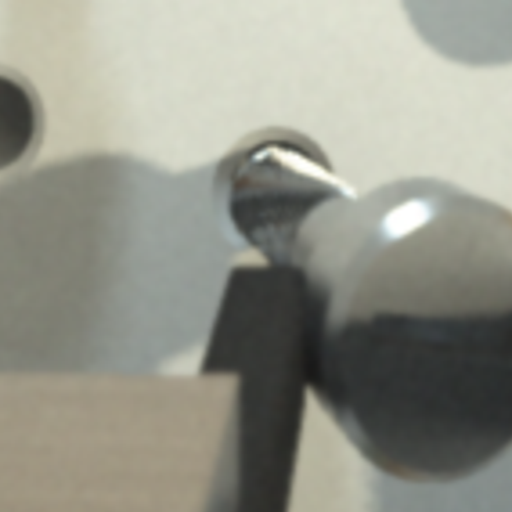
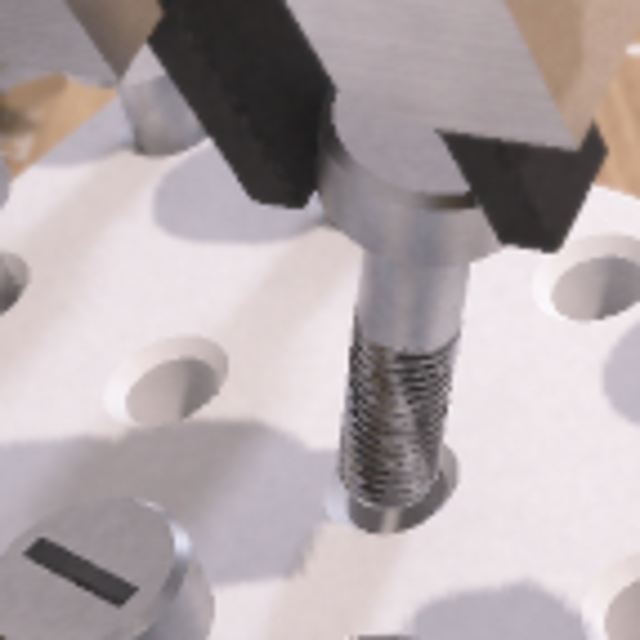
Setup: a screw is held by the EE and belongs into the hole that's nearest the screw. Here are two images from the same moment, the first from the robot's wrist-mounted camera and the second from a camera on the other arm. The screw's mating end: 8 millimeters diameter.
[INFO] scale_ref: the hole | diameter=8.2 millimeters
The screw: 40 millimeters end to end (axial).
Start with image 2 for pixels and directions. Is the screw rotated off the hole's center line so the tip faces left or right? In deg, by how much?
16 degrees left
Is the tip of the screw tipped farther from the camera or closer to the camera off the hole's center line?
Farther
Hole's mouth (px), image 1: x=274, y=192
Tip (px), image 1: x=272, y=196
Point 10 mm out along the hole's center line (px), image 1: x=258, y=222
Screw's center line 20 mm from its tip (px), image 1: x=343, y=253
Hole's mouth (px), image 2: x=391, y=483
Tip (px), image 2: x=387, y=470
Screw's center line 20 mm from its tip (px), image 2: x=409, y=310
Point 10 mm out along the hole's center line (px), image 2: x=357, y=394
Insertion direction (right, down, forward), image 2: [0.21, 0.75, 0.63]
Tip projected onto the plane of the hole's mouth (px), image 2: x=392, y=483
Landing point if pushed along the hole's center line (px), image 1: x=274, y=192
